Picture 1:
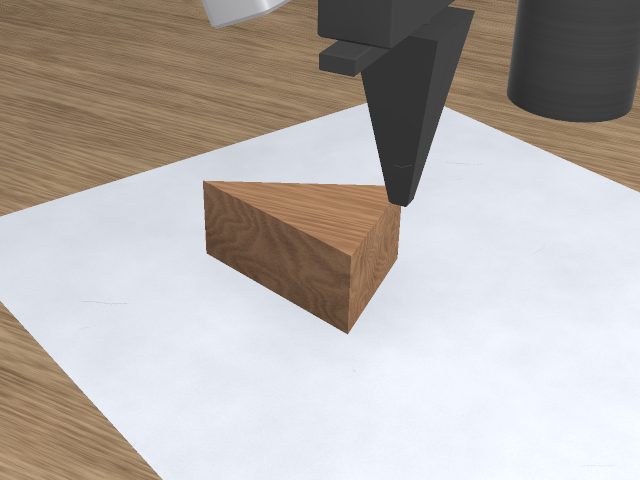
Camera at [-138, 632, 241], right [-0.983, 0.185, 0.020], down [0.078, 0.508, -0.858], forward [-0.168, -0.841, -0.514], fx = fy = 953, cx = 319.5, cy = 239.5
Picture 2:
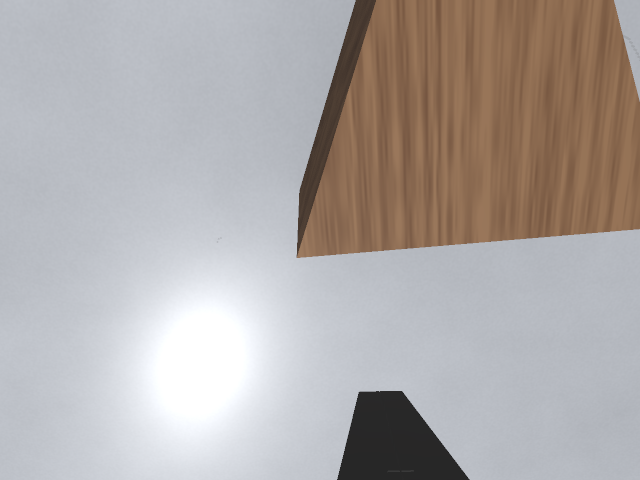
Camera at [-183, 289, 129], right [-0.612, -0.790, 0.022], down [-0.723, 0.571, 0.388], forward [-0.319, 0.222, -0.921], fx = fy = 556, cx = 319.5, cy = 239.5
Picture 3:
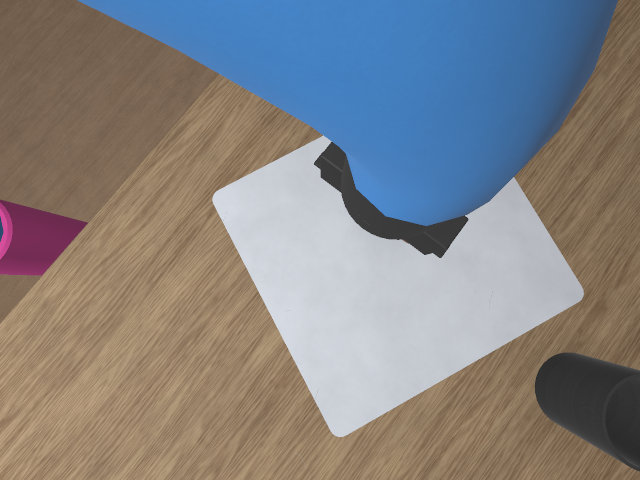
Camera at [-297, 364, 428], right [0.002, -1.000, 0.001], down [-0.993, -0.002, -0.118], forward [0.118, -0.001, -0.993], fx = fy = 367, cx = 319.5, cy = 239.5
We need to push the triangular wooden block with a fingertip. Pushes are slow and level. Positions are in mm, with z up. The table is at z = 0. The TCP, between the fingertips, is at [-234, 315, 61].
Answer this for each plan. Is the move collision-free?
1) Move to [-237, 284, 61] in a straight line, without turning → Yes.
